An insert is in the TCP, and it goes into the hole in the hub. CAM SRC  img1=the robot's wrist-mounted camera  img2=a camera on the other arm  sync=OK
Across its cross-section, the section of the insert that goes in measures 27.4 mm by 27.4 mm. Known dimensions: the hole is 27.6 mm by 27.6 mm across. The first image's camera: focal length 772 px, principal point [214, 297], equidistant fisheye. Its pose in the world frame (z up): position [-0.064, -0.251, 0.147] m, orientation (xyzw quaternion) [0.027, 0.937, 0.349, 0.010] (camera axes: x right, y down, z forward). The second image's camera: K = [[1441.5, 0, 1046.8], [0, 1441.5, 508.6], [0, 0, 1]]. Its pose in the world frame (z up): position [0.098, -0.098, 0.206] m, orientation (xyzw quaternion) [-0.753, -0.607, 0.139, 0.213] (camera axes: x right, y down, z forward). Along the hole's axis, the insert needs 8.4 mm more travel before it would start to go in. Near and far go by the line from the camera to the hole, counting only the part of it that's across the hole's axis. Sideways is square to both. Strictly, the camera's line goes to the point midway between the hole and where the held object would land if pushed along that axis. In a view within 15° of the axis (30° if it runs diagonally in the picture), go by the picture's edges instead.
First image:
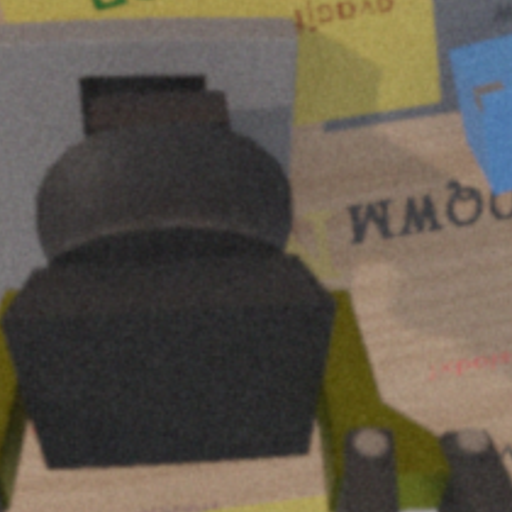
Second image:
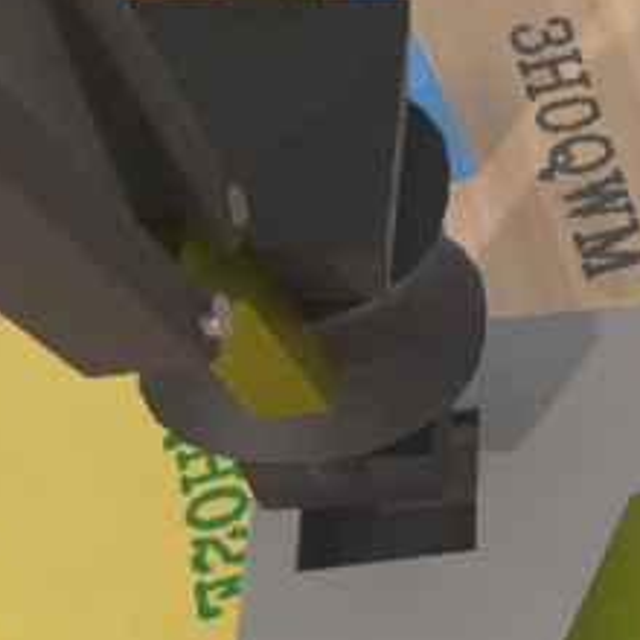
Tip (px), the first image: [161, 143]
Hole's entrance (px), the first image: [144, 131]
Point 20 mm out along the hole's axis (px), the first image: [137, 177]
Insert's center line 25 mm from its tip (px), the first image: [164, 217]
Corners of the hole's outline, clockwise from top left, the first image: [79, 78], [204, 76], [205, 181], [90, 182]
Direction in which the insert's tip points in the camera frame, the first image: [-0.08, -0.72, 0.69]
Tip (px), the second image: [364, 440]
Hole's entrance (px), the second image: [390, 487]
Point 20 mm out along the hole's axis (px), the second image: [346, 422]
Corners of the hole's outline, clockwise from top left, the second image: [310, 427], [476, 409], [473, 548], [297, 569]
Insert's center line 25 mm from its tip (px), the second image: [322, 339]
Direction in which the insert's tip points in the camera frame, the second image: [-0.13, 0.56, 0.81]
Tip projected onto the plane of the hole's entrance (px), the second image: [382, 466]
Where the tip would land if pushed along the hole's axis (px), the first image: [163, 125]

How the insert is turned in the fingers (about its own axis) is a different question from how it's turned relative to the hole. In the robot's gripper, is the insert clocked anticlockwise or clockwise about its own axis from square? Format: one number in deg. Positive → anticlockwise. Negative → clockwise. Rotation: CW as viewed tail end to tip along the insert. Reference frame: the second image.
-0.2

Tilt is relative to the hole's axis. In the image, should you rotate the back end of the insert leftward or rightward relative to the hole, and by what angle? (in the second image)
Leftward, 7.2°

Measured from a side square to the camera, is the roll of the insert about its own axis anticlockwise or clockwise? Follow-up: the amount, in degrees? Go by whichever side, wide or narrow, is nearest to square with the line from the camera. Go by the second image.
20.6° clockwise

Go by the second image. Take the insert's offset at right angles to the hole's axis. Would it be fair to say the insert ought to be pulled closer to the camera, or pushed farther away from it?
pulled

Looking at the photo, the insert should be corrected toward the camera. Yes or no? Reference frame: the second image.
Yes
